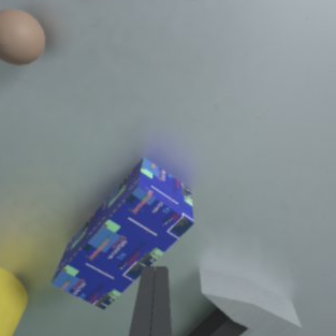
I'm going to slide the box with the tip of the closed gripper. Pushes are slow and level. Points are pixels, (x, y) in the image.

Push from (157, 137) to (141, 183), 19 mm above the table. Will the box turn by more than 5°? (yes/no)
no
